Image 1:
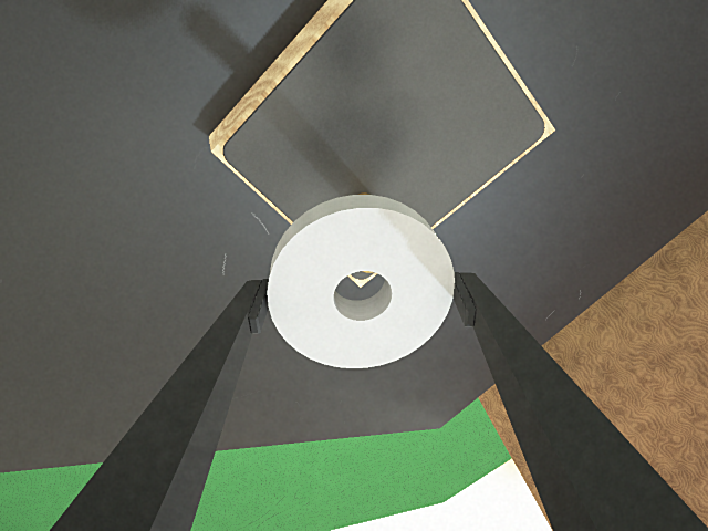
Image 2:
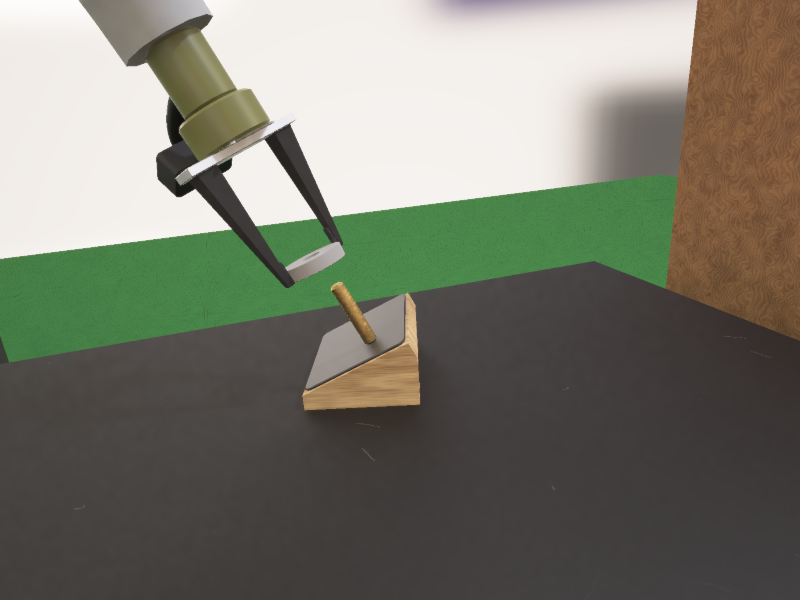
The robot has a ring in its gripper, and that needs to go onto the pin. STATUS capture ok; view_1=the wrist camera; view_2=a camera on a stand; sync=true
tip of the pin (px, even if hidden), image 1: (370, 260)
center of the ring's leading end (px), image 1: (358, 277)
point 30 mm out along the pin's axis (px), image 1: (376, 315)
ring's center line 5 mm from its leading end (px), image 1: (360, 287)
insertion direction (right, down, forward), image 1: [-0.02, -0.47, 0.88]
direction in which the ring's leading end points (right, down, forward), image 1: [-0.10, -0.47, 0.88]
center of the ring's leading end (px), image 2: (316, 268)
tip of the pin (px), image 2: (335, 284)
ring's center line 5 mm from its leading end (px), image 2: (313, 262)
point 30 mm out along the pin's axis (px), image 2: (314, 250)
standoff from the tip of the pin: 17.7 mm
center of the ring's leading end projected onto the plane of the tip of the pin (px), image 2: (329, 288)
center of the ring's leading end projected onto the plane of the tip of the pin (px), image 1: (357, 249)
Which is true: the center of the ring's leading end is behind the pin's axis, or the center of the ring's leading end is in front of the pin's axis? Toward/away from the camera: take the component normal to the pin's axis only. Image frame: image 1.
in front
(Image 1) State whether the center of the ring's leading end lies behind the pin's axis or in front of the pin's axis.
in front
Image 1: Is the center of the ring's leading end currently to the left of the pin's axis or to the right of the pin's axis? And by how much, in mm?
left, 3.8 mm
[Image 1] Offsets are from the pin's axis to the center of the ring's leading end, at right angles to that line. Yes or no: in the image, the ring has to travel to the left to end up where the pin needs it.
No
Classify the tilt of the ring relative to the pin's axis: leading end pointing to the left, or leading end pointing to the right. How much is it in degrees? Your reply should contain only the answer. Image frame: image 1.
left, 5°
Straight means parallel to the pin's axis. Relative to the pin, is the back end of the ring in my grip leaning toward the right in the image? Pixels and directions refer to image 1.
Yes
